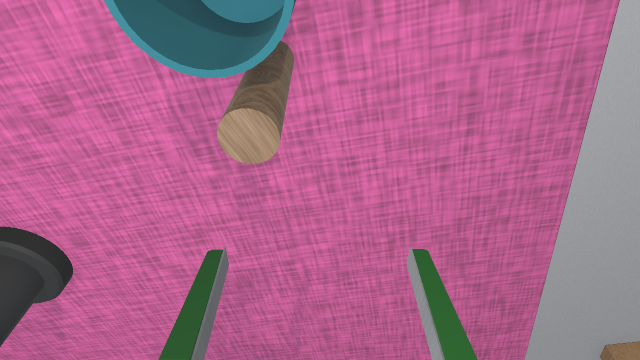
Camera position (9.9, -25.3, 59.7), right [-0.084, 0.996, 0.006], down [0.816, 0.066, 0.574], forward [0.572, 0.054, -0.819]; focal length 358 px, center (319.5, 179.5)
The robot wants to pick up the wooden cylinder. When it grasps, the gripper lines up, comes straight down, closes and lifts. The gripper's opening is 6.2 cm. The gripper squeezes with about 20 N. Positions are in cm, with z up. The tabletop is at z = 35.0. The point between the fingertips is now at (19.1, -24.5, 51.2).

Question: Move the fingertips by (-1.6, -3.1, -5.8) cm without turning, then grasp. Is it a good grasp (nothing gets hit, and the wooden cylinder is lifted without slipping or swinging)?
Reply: Yes.
